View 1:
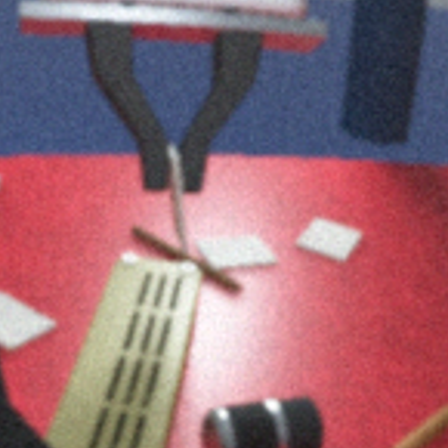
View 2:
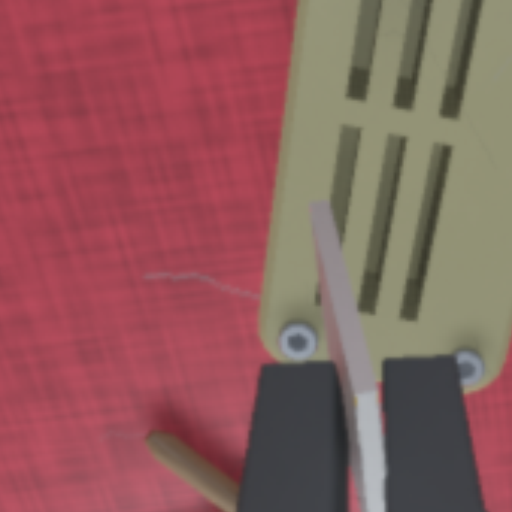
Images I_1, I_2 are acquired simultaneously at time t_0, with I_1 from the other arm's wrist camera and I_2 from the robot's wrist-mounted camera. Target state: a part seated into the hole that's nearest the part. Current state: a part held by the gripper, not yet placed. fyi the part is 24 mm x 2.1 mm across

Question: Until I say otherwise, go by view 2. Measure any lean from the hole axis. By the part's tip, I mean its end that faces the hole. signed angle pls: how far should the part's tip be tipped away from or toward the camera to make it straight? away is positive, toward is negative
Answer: +7°

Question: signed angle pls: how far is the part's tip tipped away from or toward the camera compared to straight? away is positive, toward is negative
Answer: -7°

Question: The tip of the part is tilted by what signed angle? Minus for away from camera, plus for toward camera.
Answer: +7°

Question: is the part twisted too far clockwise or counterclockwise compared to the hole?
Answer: counterclockwise

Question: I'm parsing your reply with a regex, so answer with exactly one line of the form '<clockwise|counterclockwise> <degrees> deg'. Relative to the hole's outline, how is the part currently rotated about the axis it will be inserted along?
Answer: counterclockwise 14 deg

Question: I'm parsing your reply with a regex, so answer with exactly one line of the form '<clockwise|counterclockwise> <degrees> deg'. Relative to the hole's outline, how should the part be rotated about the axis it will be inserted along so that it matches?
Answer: clockwise 14 deg

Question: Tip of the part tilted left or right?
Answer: Left

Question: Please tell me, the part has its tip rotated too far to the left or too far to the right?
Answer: Too far to the left.

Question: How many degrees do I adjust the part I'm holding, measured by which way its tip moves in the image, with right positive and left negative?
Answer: 11°
